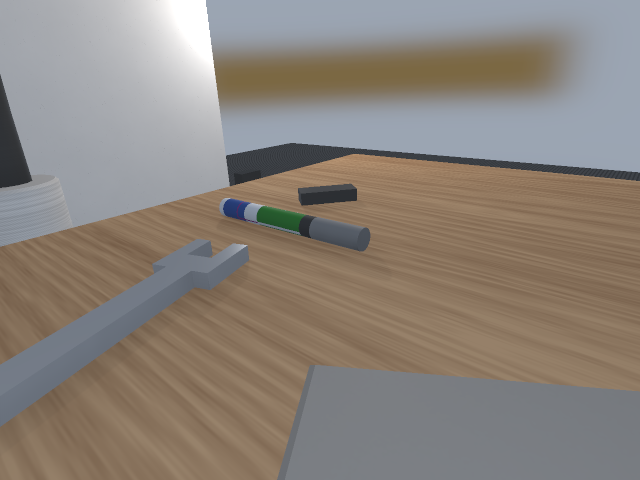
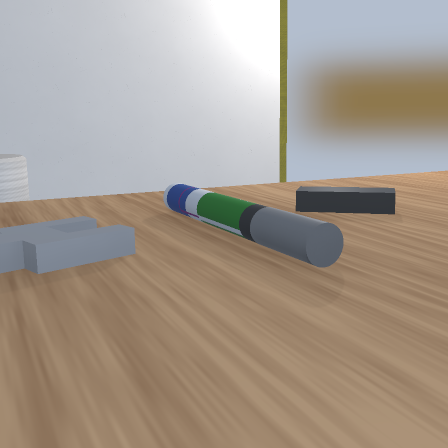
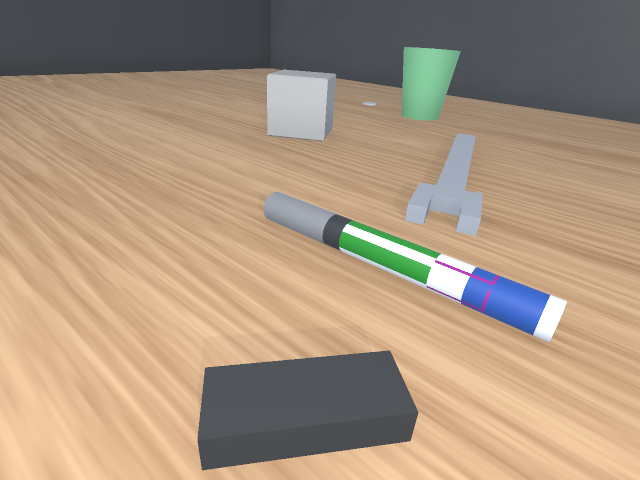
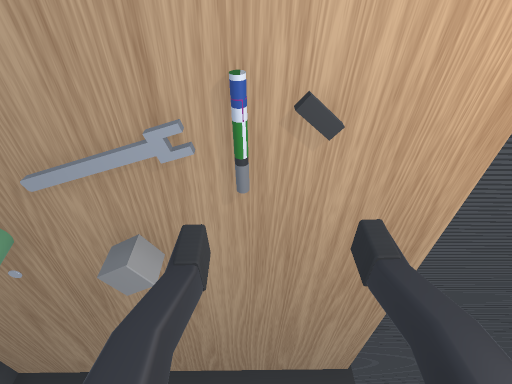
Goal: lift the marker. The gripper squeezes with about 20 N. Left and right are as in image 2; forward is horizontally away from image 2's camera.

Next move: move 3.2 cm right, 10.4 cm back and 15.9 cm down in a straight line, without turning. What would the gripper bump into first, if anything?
Nothing
